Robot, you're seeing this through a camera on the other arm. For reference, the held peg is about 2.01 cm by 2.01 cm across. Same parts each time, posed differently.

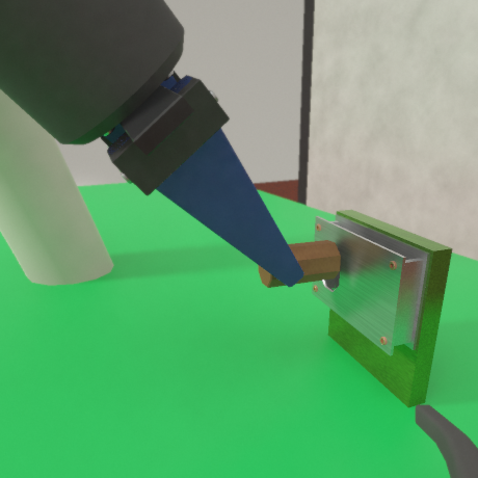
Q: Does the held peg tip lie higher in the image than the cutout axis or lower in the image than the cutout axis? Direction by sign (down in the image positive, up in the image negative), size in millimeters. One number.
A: -7.1
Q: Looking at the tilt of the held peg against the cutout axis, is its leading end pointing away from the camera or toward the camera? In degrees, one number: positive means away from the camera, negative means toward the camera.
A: -2
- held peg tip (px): (332, 259)
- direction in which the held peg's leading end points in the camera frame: [0.93, -0.13, 0.34]

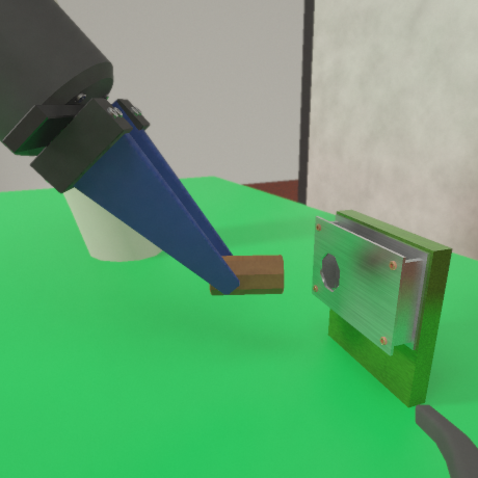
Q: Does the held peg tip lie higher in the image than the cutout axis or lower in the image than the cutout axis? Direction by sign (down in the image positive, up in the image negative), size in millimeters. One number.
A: -2.6
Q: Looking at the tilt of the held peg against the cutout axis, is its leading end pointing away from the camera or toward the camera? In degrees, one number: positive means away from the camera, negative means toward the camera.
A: -19
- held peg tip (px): (282, 274)
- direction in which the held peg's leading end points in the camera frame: [1.00, -0.02, 0.06]

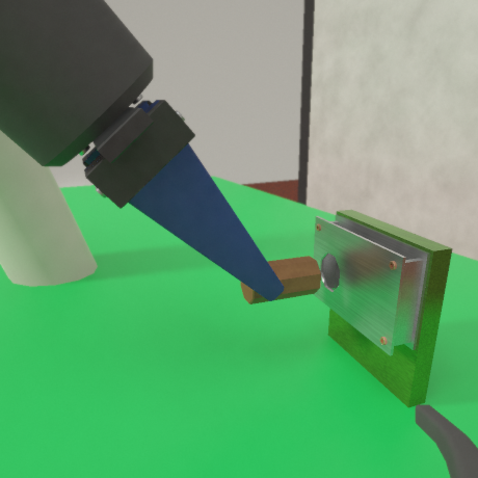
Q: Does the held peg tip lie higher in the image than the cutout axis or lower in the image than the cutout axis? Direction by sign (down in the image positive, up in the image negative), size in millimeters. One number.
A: 0.0
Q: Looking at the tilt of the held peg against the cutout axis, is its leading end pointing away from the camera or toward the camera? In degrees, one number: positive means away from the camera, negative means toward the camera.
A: 0
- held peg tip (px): (312, 274)
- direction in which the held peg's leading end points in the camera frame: [0.92, -0.14, 0.38]

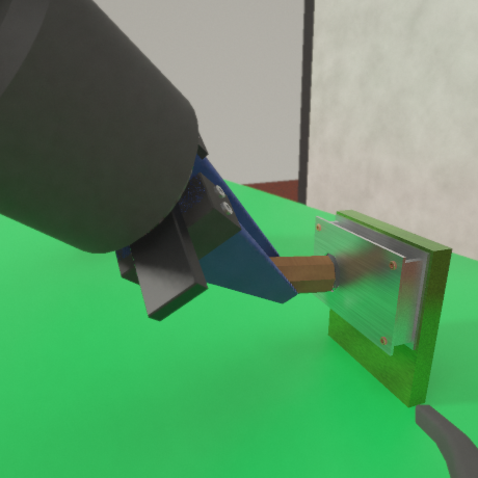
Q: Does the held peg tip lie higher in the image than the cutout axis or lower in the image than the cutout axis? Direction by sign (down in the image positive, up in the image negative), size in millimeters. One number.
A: 0.9
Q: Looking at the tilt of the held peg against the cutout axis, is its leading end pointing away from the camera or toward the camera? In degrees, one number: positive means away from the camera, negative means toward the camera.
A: -2
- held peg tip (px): (327, 274)
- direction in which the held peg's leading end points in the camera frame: [0.94, -0.05, 0.34]

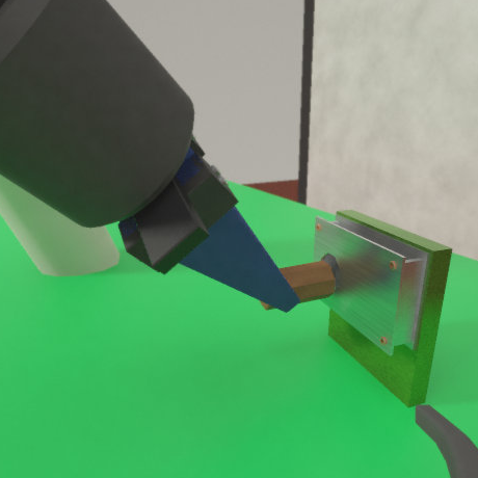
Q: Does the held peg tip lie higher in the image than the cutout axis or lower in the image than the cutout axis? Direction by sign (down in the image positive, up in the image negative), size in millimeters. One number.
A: 3.6
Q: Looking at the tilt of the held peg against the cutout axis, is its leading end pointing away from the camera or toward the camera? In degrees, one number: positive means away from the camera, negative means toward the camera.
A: -4
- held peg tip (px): (327, 278)
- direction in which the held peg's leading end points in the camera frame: [0.93, -0.18, 0.32]

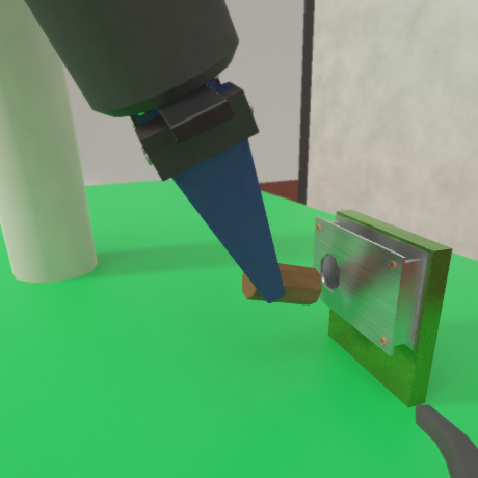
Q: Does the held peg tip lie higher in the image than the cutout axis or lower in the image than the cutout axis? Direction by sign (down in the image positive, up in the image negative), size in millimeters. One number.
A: 6.8
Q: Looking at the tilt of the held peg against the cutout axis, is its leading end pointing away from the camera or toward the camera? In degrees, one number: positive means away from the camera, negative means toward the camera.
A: 6
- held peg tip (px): (312, 286)
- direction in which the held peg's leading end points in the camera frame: [0.88, 0.10, 0.46]

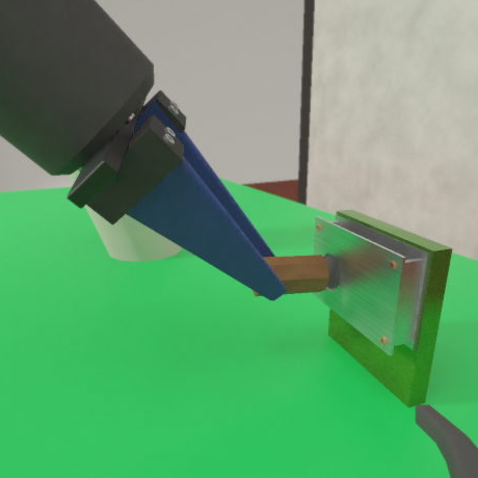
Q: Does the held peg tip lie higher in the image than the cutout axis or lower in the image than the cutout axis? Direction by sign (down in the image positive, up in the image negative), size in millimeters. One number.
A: 0.1
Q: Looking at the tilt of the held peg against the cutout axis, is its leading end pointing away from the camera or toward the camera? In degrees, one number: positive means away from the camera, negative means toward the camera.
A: -4
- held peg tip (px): (321, 273)
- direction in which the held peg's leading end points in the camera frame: [0.95, -0.06, 0.31]

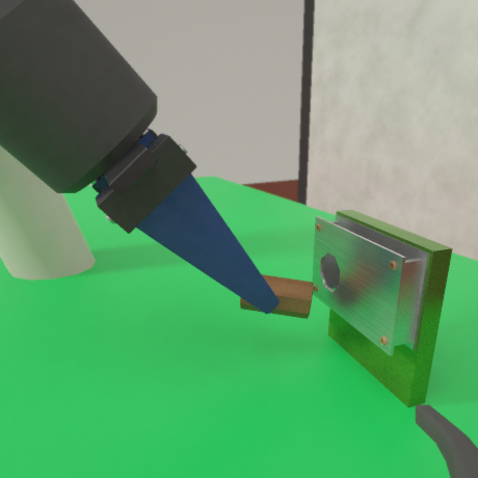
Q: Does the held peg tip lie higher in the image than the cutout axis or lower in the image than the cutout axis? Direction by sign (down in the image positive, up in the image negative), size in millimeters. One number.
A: 14.5
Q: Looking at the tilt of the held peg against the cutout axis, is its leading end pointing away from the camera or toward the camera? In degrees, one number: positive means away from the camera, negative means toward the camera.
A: -23
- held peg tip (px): (310, 300)
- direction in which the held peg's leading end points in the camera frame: [0.99, 0.15, -0.02]
